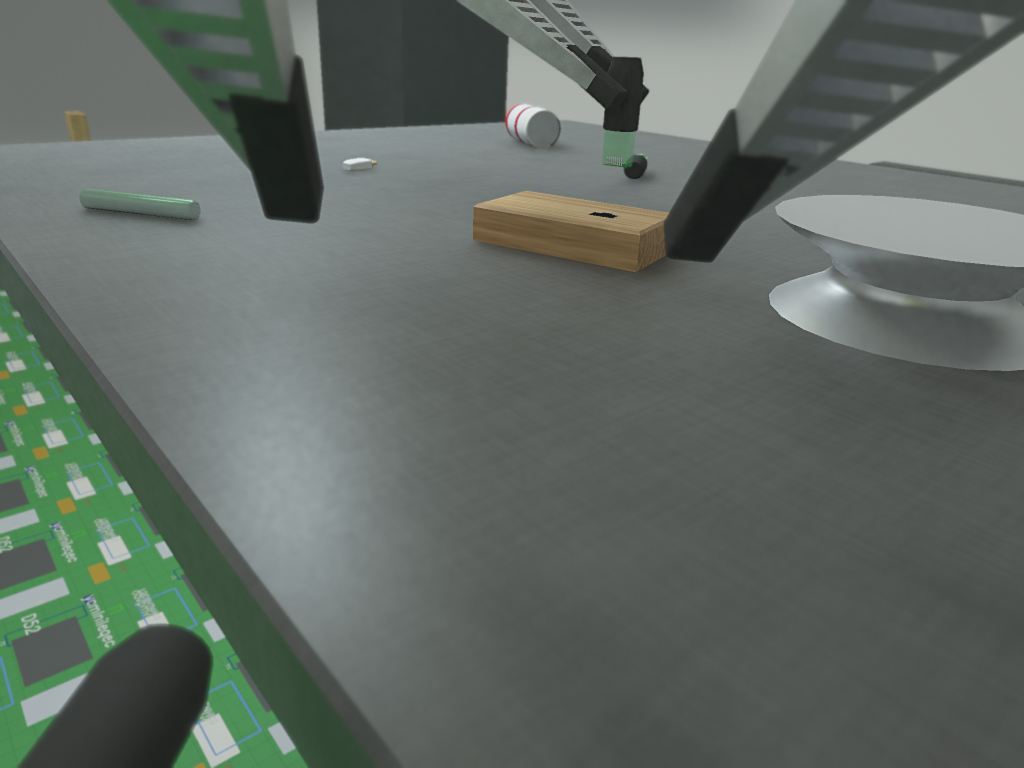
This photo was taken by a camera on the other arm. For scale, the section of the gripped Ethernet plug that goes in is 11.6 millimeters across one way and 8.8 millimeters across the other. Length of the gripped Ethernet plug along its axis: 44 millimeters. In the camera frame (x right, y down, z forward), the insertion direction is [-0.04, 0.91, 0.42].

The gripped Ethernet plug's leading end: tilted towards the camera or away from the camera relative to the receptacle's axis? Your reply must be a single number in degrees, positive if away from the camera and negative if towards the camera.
1
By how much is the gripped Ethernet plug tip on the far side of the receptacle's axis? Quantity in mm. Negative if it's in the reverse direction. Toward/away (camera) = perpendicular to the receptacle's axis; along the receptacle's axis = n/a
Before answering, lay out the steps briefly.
Leading end at (616, 165), receptacle at (603, 215)
Gap along the axis ≈ 21.6 mm
Pushed straight in, it lands at (612, 213)
Its miss has a component of 1.9 px away from the camera
Scale that way ≈ 0.46 px/mm
Offset = 1.9 / 0.46 = 4.1 mm
So: 4.1
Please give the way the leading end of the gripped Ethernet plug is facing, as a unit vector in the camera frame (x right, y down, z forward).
[-0.03, 0.90, 0.43]
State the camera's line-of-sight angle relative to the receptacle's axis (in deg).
78°
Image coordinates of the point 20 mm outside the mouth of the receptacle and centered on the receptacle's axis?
(607, 169)
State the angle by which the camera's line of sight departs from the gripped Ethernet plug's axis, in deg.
81°
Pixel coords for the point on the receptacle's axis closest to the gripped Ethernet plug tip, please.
(607, 166)
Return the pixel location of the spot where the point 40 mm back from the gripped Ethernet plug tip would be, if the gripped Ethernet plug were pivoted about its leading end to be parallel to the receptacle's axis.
(626, 67)
